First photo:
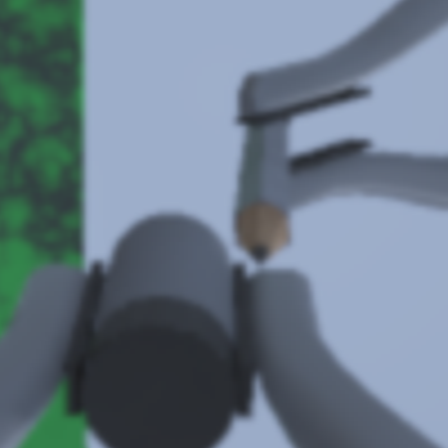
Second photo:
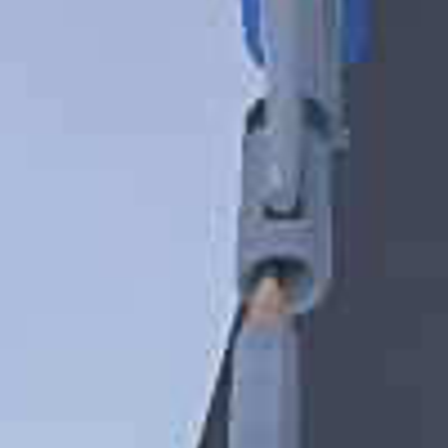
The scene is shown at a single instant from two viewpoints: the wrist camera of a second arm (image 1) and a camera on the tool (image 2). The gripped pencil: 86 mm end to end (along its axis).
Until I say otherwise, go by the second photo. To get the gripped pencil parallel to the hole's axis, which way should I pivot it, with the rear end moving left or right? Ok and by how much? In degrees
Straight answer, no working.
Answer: Right, 0.2 degrees

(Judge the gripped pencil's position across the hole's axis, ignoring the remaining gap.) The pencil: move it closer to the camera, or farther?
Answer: Farther

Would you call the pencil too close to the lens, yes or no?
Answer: Yes

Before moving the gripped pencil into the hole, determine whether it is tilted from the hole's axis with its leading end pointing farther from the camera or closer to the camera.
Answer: Farther
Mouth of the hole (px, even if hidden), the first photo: (170, 271)
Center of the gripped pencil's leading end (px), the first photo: (260, 262)
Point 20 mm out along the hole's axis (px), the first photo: (175, 219)
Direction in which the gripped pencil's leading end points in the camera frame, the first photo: [-0.04, 0.17, -0.98]
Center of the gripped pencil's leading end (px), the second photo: (269, 267)
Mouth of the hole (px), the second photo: (282, 285)
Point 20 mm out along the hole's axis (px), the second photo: (279, 401)
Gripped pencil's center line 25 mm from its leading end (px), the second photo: (263, 416)
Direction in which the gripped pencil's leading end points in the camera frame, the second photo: [0.00, -0.76, 0.64]
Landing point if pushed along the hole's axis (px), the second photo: (270, 232)
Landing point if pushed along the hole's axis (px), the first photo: (262, 280)
